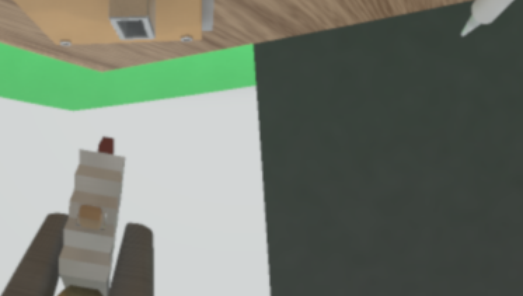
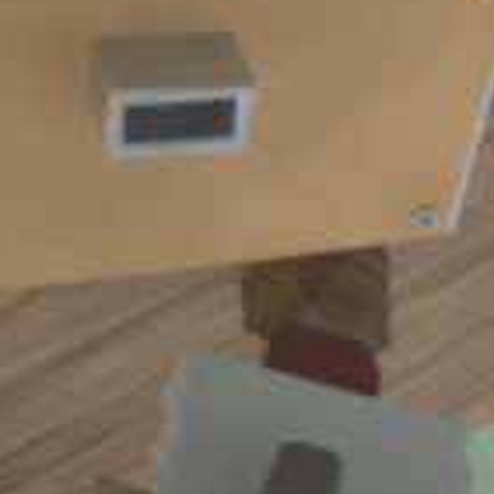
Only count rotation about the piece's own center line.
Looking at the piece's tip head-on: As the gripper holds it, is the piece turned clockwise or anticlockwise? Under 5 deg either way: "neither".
Anticlockwise
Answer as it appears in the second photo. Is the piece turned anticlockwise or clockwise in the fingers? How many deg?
Clockwise, 16 deg
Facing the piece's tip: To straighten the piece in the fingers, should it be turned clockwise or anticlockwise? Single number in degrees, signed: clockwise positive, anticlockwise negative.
16
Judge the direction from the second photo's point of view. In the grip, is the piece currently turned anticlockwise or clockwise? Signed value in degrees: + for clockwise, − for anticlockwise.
16
